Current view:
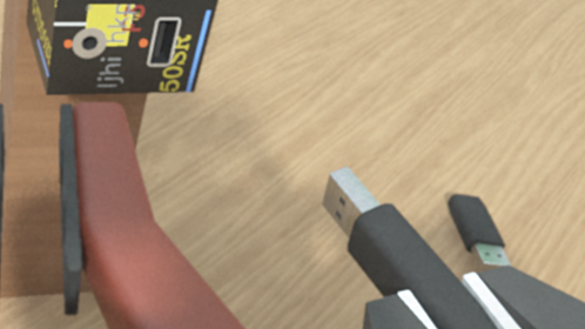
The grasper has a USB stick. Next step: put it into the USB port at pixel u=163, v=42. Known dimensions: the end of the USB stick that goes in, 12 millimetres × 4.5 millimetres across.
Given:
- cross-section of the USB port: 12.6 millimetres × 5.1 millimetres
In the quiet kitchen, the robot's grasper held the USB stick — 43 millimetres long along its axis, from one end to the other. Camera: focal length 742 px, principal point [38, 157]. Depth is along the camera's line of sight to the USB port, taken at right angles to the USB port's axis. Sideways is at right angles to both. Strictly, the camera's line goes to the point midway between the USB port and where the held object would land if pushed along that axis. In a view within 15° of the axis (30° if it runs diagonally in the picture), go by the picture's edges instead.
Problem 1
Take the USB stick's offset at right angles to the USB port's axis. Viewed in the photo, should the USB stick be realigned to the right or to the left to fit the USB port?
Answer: Left

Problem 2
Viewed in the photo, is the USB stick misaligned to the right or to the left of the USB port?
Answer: Right

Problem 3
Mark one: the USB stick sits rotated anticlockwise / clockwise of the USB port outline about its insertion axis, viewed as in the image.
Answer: anticlockwise

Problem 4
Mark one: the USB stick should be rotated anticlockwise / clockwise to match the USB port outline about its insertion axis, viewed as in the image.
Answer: clockwise

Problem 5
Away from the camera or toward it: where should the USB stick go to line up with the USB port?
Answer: Toward it

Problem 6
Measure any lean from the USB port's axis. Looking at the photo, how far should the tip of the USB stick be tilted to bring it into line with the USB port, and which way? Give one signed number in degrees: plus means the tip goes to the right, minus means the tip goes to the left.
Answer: 6°

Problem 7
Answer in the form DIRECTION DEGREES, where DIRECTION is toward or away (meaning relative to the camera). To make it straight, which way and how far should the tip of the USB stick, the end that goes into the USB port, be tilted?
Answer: away 13

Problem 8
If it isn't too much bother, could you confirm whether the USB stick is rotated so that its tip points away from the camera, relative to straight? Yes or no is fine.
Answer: No

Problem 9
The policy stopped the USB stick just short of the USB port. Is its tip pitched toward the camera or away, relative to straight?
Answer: Its tip is pitched toward the camera.
